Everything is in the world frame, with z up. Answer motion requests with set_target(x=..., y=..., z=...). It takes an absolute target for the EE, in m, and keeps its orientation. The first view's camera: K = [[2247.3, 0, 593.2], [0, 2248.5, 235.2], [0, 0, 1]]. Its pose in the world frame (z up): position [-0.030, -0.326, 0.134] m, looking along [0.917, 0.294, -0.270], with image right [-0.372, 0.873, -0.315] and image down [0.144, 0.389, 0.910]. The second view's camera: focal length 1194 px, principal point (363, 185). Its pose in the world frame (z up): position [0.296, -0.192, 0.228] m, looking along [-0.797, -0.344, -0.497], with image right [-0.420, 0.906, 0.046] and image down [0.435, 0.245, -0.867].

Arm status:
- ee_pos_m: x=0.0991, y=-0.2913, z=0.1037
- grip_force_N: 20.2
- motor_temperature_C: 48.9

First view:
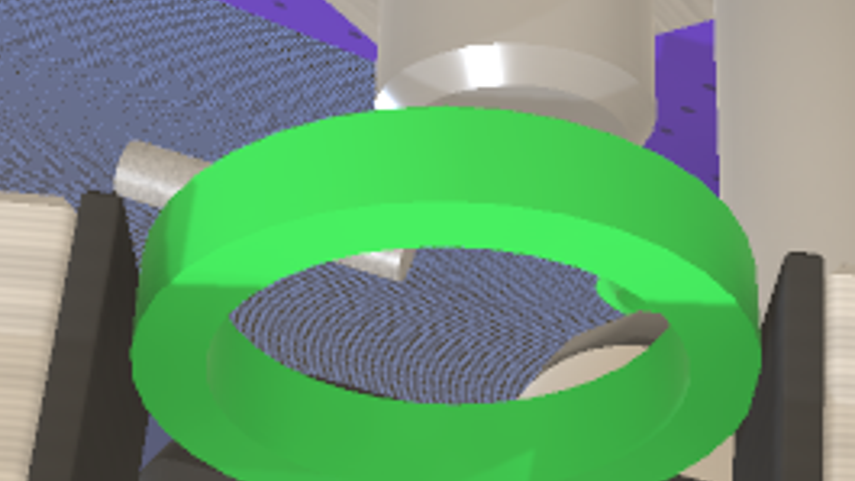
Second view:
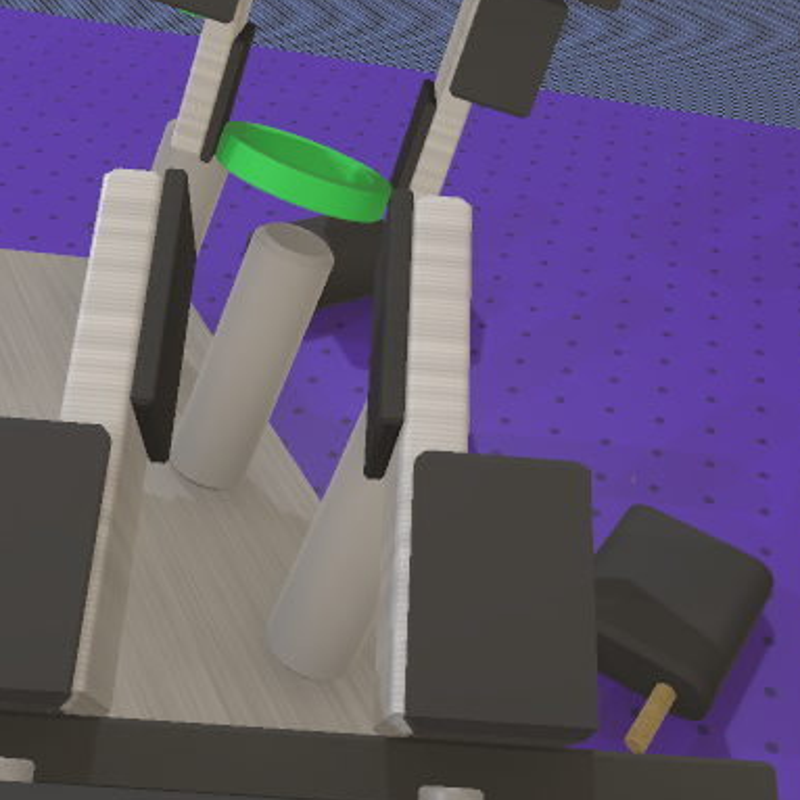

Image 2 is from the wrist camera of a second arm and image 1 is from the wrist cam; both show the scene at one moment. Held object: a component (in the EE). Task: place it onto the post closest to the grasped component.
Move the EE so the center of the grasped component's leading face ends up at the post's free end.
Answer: set_target(x=0.1023, y=-0.2898, z=0.0924)
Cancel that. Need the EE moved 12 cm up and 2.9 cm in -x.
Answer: set_target(x=0.0701, y=-0.2913, z=0.2237)
